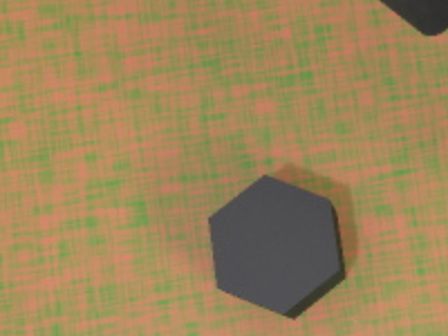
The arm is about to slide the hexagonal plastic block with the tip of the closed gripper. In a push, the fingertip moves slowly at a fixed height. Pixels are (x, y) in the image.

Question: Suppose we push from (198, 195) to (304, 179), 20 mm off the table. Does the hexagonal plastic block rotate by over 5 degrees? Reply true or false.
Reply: true
